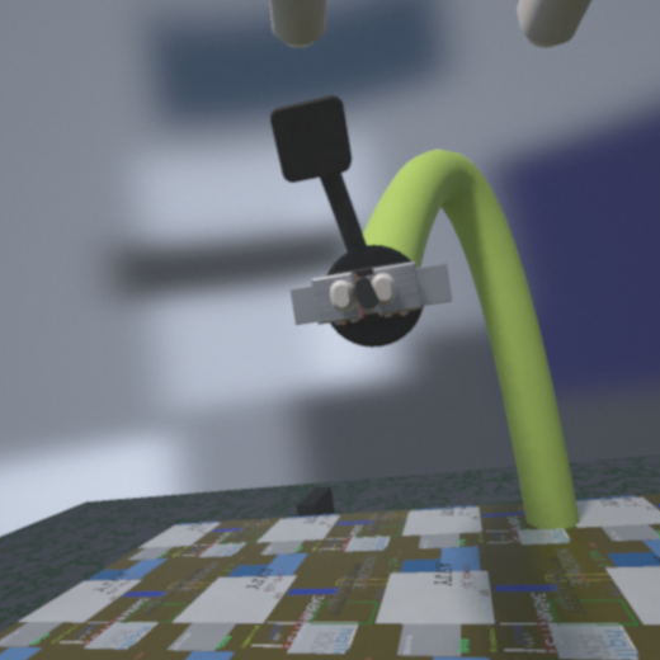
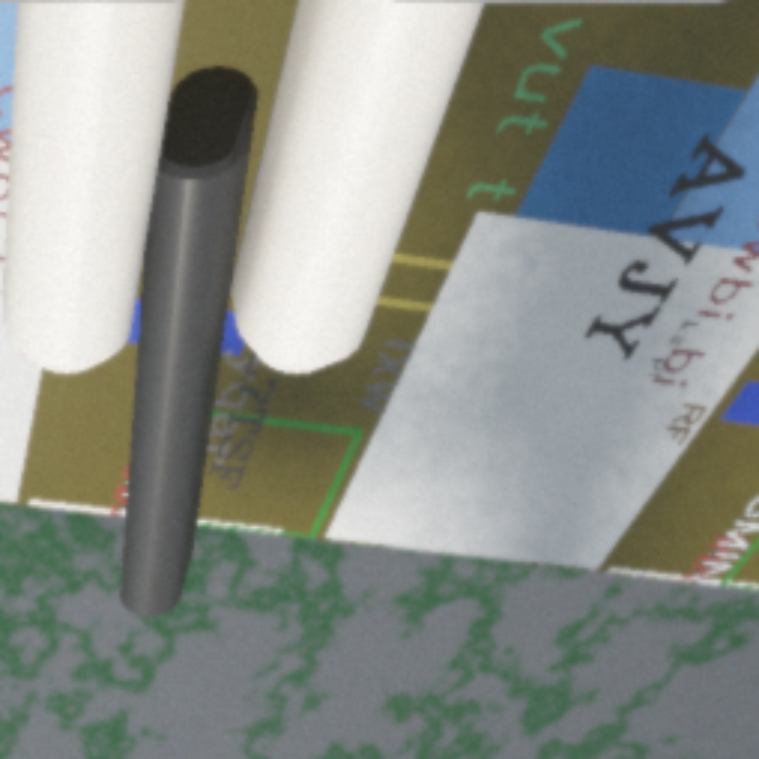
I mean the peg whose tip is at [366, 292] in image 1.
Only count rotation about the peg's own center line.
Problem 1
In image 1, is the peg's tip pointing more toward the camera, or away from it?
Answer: toward

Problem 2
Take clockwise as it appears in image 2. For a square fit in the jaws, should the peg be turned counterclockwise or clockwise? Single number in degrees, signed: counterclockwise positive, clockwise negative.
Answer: 16

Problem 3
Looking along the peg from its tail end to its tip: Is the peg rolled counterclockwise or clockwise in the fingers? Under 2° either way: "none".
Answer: clockwise
